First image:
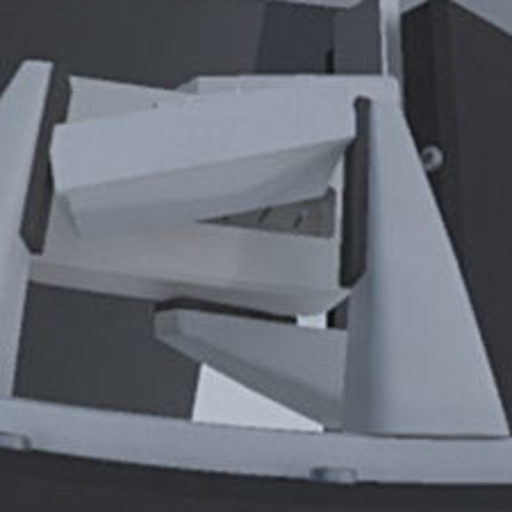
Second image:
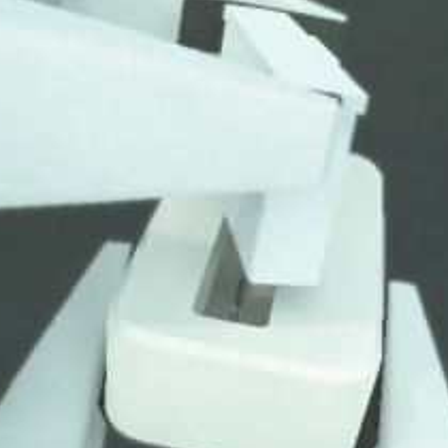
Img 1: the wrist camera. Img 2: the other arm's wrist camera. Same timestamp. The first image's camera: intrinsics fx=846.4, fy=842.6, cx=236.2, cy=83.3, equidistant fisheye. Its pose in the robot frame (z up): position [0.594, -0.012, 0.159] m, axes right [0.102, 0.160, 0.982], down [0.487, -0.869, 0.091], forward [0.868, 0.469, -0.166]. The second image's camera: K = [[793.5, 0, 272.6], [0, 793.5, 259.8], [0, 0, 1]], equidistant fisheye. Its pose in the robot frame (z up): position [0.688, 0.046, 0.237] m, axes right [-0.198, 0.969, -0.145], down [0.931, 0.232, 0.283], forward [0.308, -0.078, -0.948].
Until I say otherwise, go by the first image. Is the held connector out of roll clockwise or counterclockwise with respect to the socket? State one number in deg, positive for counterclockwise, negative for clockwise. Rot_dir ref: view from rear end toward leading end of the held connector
18

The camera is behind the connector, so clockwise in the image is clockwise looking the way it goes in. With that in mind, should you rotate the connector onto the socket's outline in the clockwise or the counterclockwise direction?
Rotate it in the clockwise direction.

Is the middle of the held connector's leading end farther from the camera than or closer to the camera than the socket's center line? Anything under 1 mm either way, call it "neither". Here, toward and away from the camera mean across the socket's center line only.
Closer

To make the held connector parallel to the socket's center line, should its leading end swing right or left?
Left

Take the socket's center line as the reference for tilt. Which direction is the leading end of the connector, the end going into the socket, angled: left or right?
right

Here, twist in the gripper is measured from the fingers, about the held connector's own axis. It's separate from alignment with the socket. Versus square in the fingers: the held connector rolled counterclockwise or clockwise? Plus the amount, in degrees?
Counterclockwise, 18°

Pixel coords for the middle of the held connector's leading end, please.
(199, 194)

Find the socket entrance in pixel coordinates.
(215, 197)

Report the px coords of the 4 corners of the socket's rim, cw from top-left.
(95, 153), (337, 187), (334, 239), (86, 206)

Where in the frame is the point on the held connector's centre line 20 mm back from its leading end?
(204, 143)

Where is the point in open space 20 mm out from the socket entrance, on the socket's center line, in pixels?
(234, 150)

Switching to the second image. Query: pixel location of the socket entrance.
(252, 234)

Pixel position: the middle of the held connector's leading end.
(253, 210)

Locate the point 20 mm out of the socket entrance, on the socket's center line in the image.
(275, 97)

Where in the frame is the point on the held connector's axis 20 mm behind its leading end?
(279, 70)

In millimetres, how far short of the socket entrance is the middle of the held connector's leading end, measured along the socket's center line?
2.0 mm

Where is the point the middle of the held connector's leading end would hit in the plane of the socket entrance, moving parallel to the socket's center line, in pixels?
(251, 223)

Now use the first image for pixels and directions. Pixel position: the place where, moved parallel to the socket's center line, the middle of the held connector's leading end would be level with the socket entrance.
(197, 198)

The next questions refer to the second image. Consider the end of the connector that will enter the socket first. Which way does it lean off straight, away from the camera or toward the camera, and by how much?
Toward the camera, 5°

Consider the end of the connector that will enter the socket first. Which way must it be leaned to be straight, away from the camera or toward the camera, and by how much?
Away from the camera, 5°
